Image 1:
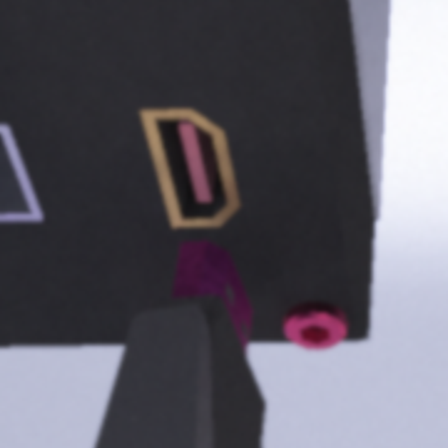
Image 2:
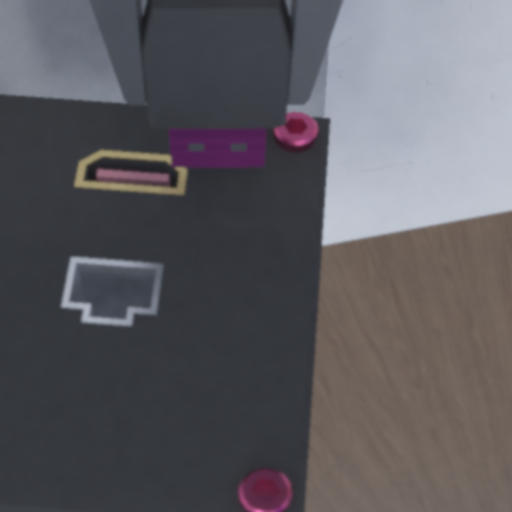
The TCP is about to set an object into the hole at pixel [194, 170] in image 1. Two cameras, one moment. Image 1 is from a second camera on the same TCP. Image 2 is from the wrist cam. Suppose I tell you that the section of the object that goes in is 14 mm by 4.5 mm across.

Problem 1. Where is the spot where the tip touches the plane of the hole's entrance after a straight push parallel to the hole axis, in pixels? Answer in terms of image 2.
(218, 173)

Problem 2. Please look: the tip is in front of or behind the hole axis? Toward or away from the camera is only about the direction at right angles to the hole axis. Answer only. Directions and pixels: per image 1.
Behind

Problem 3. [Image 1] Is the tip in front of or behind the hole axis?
Behind

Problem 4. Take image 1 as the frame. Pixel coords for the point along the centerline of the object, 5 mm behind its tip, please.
(215, 319)

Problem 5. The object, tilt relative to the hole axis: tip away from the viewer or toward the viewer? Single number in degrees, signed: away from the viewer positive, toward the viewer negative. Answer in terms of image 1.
0

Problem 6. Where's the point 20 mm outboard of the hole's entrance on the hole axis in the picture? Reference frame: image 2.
(117, 63)

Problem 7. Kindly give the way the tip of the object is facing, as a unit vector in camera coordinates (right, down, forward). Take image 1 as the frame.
[0.00, -0.75, 0.66]

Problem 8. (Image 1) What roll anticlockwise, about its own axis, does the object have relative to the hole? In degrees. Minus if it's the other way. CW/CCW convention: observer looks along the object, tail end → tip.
+6

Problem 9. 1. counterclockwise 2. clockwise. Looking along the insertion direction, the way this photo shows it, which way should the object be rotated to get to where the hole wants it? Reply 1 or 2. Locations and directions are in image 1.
2

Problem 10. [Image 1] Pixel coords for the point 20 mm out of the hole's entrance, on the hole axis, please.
(167, 332)

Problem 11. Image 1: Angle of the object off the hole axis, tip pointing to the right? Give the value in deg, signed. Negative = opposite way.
0

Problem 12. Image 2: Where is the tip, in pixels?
(217, 156)

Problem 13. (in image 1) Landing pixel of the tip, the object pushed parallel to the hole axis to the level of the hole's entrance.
(224, 255)

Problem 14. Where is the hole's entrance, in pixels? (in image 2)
(132, 171)

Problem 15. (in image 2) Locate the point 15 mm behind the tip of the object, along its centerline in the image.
(216, 75)

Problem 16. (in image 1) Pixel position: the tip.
(220, 281)

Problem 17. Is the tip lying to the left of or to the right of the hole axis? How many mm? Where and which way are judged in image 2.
13.3 mm right
